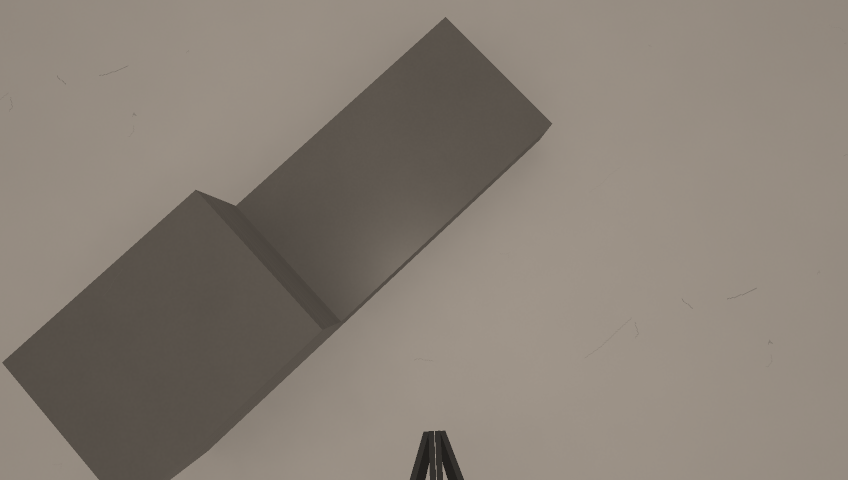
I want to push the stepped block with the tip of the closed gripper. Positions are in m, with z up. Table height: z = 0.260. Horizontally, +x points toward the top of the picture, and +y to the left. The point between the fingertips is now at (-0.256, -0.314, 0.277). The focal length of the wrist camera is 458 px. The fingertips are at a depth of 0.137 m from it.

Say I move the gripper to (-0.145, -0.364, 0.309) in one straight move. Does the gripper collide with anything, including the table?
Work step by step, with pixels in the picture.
Path of the gripper's tip: (435, 444) to (634, 31)
Height above the table: 0.017 m to 0.049 m
Nothing is in the way.
Answer: No
